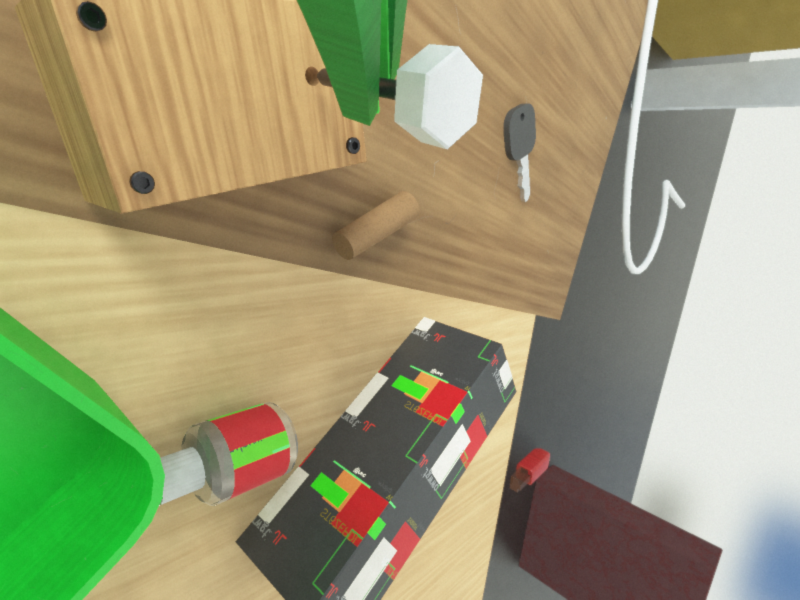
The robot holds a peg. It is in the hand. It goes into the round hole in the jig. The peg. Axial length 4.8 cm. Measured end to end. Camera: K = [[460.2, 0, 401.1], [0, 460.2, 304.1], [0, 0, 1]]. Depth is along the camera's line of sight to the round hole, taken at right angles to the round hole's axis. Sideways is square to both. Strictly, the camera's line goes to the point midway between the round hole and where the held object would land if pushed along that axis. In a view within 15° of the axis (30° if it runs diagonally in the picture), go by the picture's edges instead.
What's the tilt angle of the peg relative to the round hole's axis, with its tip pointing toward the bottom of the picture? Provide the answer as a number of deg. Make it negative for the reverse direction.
-9
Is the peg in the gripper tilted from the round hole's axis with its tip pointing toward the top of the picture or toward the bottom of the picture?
up
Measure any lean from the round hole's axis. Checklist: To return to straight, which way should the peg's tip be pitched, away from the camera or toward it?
The tip should be pitched 6° toward the camera.
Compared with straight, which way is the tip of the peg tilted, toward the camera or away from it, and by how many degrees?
Away from the camera, 6°
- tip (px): (319, 76)
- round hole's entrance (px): (312, 76)
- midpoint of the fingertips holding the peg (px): (371, 98)
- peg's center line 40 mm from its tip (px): (427, 95)
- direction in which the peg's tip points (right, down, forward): [-0.66, -0.41, 0.62]
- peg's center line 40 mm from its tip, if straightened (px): (439, 60)
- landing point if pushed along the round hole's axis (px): (312, 76)
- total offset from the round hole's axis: 0 mm
